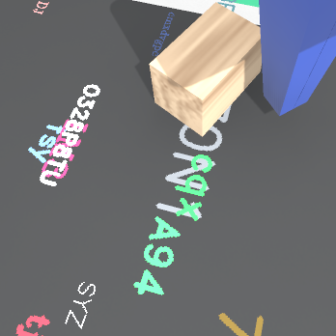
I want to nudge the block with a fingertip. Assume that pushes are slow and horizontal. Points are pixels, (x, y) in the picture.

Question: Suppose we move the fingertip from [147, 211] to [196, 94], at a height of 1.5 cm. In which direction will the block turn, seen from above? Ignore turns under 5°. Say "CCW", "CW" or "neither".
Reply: neither

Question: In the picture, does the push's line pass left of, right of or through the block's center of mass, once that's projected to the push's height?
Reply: Through it

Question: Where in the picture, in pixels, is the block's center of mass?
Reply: [209, 68]

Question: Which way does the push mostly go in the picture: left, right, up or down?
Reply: up
